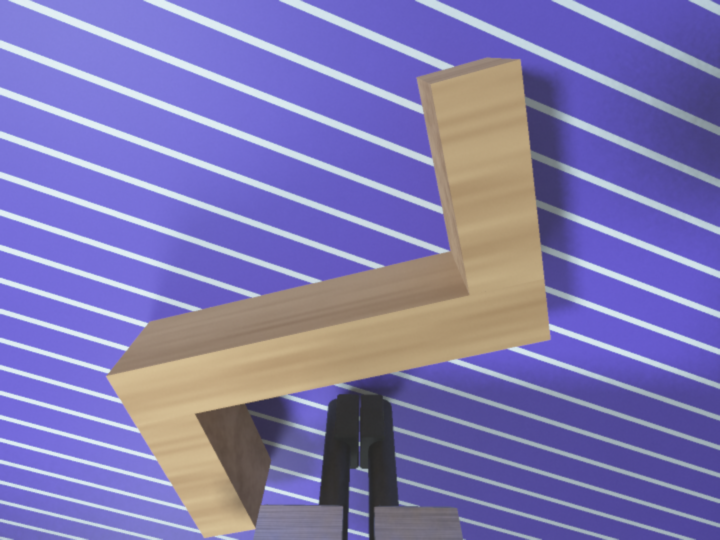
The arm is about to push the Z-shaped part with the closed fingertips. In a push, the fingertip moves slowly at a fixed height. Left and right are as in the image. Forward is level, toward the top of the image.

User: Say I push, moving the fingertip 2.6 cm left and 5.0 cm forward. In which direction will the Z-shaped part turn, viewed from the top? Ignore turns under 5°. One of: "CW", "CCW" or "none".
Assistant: CW
